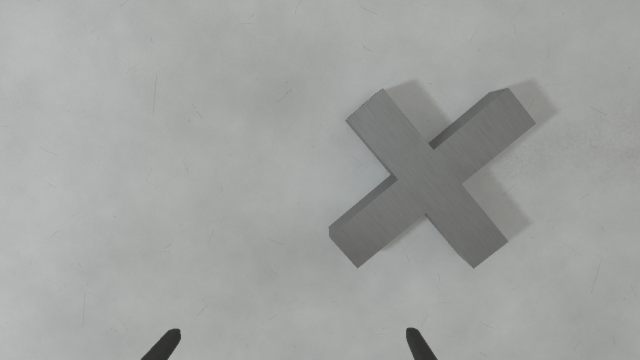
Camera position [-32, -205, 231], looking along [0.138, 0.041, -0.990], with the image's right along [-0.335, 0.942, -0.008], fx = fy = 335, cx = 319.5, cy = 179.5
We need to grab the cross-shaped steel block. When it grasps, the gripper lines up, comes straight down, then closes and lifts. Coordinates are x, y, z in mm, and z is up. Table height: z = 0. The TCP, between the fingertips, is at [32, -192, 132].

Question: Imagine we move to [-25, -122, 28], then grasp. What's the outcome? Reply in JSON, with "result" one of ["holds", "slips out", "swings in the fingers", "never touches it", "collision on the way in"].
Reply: {"result": "never touches it"}
